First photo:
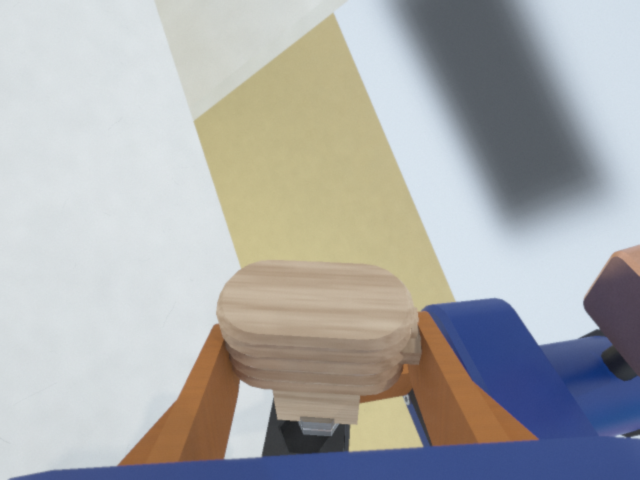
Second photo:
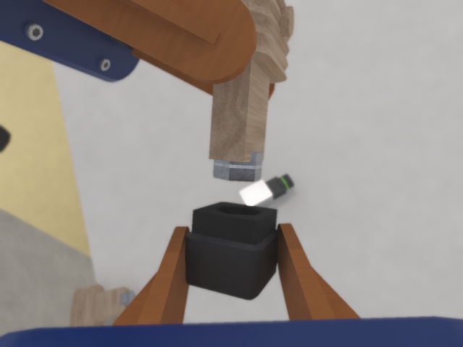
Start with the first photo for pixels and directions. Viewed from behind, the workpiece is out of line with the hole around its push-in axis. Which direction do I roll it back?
Clockwise
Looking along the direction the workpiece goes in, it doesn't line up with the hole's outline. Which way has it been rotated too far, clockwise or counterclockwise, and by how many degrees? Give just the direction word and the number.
counterclockwise 2
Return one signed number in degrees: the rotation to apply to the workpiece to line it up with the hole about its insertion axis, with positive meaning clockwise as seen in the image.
2
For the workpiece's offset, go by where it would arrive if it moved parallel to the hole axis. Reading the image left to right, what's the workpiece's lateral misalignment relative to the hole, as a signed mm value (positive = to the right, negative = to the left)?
+4.7 mm
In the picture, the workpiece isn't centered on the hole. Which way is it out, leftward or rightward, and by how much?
Rightward, 4.7 mm
